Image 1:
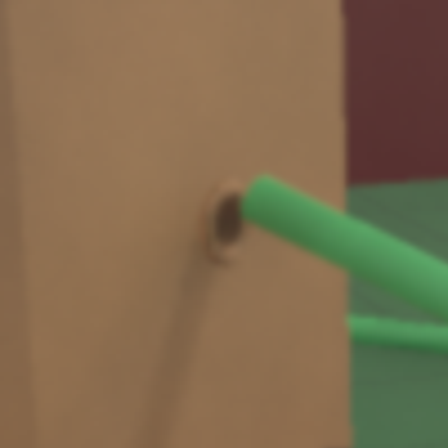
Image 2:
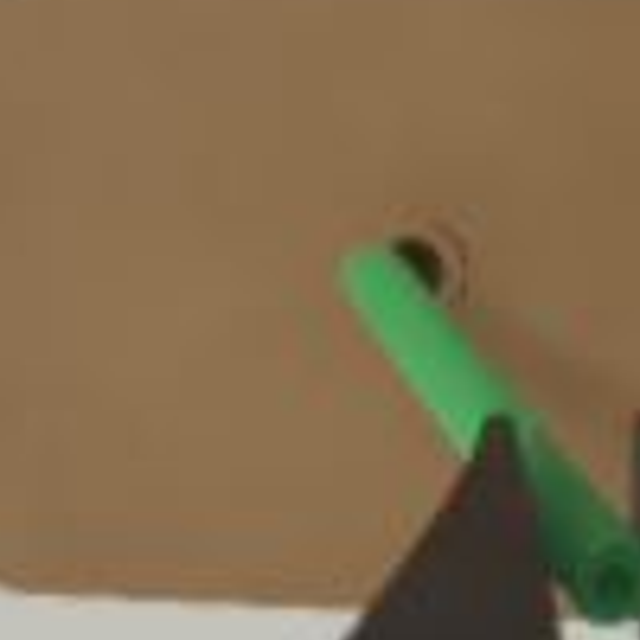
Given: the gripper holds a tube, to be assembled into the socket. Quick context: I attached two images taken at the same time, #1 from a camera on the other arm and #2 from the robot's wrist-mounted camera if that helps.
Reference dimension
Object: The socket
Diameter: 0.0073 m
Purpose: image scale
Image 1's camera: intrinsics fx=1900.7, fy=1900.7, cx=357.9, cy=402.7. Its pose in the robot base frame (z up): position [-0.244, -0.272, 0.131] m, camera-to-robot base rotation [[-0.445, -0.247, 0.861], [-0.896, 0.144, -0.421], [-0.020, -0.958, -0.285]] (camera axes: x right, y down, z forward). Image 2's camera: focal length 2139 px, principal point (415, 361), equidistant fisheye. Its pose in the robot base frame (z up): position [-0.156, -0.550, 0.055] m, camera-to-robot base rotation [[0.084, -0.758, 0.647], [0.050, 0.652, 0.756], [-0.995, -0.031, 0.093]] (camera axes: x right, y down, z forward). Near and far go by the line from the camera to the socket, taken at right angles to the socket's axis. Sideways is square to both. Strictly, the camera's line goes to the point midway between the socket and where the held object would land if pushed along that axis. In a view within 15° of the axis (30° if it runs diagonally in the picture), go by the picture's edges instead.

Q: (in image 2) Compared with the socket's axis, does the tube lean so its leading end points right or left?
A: left

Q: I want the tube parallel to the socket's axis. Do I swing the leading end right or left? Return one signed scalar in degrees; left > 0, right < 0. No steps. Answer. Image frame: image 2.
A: -17

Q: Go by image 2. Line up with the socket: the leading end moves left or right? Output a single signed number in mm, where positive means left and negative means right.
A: -4

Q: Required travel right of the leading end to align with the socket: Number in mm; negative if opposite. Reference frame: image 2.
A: 4
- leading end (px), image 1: (256, 198)
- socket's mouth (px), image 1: (232, 224)
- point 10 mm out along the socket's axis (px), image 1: (290, 230)
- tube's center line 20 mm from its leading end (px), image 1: (369, 255)
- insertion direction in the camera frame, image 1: [-0.85, -0.14, 0.51]
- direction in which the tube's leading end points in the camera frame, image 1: [-0.81, -0.44, 0.40]
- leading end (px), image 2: (373, 275)
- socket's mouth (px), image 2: (412, 273)
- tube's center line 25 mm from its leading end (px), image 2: (425, 342)
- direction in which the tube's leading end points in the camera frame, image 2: [-0.23, -0.30, 0.93]
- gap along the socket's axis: 4 mm
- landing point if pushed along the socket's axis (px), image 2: (378, 266)
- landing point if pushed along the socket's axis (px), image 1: (234, 196)
